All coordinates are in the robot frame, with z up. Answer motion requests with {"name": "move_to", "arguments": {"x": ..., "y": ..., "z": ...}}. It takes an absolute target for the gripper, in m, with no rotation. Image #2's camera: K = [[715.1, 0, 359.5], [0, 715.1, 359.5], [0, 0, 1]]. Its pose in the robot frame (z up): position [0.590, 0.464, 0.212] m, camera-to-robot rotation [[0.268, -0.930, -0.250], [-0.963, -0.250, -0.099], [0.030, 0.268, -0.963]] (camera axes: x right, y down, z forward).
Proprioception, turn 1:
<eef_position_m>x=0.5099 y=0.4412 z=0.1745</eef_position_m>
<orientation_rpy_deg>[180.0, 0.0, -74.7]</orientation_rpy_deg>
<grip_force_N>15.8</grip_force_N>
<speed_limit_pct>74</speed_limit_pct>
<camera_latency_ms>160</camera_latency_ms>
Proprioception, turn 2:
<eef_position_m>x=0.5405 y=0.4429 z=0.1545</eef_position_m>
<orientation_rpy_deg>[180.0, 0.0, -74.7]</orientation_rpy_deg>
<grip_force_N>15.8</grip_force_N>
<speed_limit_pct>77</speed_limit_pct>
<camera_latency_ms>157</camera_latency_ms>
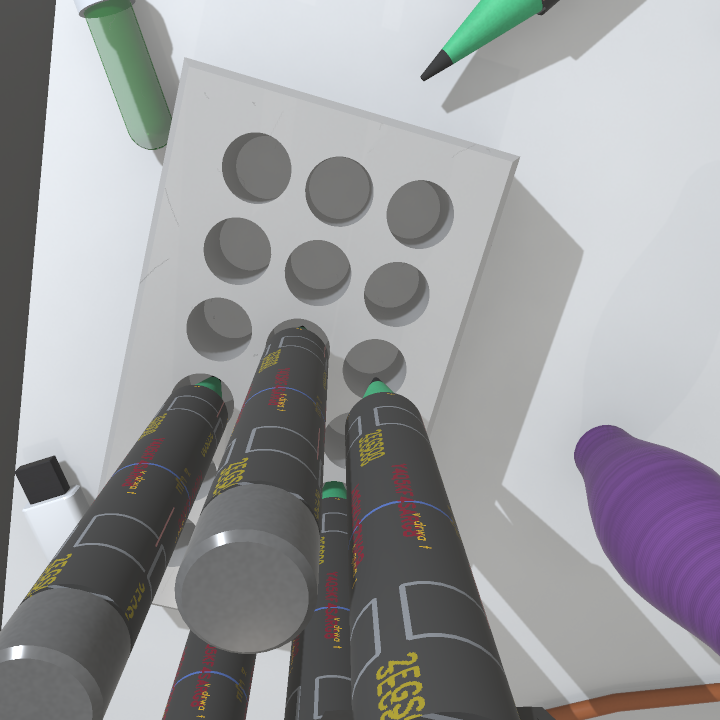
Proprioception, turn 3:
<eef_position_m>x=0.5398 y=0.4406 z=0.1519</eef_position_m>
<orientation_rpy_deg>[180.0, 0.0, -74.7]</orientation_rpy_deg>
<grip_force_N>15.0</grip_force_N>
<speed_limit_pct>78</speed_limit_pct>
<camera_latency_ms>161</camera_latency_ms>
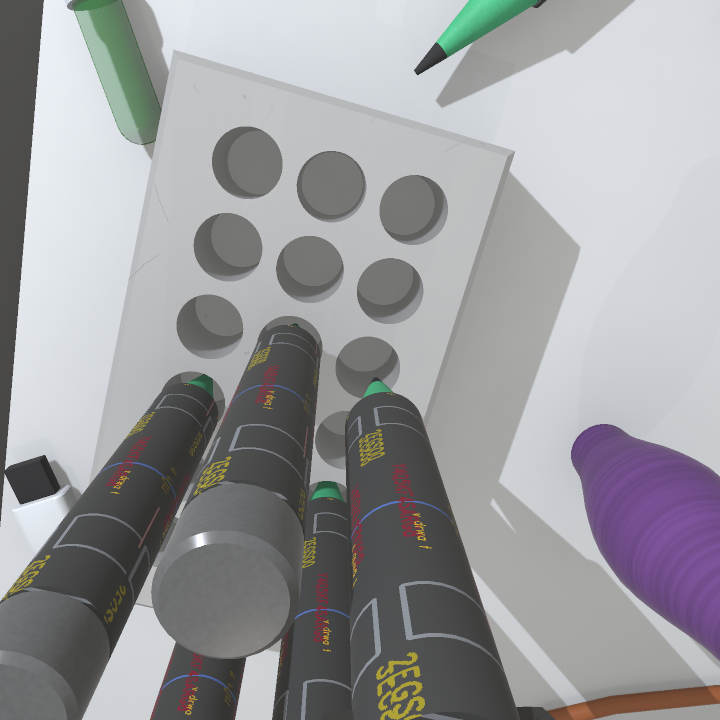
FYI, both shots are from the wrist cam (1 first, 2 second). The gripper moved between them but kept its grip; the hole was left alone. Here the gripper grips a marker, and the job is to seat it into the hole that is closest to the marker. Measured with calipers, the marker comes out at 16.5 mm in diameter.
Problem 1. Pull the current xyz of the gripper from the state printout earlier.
x=0.5398 y=0.4406 z=0.1519
